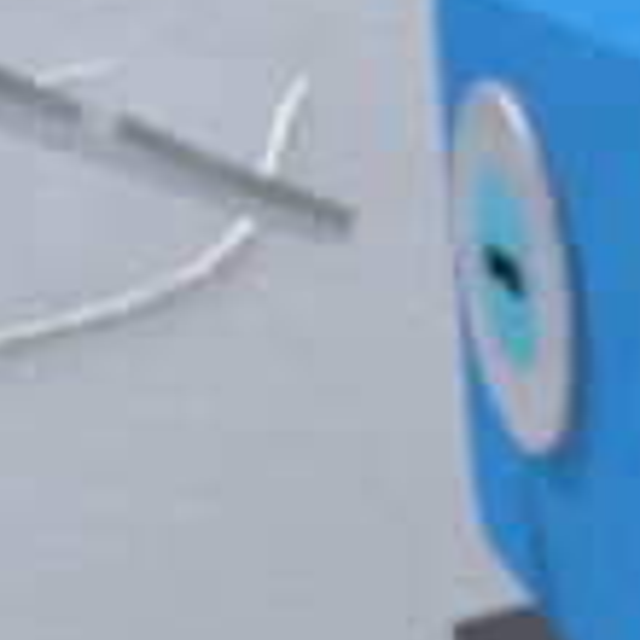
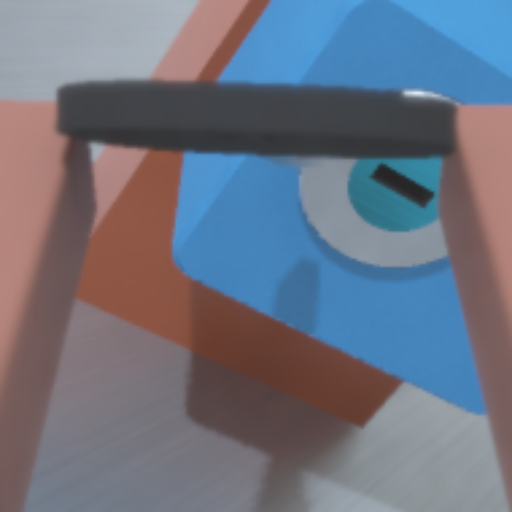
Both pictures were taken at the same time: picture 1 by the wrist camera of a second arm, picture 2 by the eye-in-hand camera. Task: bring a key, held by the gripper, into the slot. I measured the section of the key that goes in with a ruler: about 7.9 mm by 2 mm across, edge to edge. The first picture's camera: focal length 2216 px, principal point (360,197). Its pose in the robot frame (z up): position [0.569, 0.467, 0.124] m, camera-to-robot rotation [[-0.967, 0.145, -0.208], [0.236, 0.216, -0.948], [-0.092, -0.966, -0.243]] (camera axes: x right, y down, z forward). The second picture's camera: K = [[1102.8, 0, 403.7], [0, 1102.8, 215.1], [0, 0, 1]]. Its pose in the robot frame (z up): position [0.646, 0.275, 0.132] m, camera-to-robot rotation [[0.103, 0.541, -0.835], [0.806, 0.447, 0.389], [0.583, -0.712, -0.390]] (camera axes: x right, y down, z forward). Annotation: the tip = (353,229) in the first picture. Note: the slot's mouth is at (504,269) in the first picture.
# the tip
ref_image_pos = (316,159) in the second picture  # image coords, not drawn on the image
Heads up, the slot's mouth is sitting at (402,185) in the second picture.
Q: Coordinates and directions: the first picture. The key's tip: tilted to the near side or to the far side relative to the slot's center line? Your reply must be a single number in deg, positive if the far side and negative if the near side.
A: -18
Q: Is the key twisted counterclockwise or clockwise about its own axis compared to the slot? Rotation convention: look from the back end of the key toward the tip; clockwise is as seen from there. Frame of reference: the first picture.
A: Counterclockwise
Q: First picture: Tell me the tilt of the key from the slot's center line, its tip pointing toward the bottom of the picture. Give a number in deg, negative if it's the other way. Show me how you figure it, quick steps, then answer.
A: Tip at (353,229)
20 mm back along its center line: (103,136)
If it were straight, that would be at (84,270)
The difference has a component of 132.3 px toward the top of the picture
At about 13.65 px/mm, that's 132.3 / 13.65 = 9.7 mm
Its back end leans asin(9.7 / 20) = 29° that way, so its tip points toward the bottom of the picture
=> 29
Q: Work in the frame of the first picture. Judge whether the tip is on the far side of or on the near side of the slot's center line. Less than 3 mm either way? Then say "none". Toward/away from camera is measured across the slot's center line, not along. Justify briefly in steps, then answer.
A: The first picture: tip at (353,229), slot at (504,269)
The second picture: tip at (316,159), slot at (402,185)
Let g be the gap along the axis, d the offset away from the first picture's camera, and s the offset downward in the first picture
s ≈ -4.5 mm
In the first picture it looks 10.4 mm out along the axis: 0.96 g + 0.27 d = 10.4
In the second picture it looks -9.1 mm across the axis (right is positive): -0.87 d - 0.49 s = -9.1
Solving: g = 7.2 mm, d = 13.0 mm
=> Far side
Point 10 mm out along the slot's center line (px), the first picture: (363,292)
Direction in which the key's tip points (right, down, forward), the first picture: [0.93, 0.34, -0.10]
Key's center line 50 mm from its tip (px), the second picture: (257,119)
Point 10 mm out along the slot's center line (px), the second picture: (411,229)
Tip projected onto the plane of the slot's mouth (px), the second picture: (314,128)
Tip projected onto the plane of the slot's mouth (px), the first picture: (448,214)
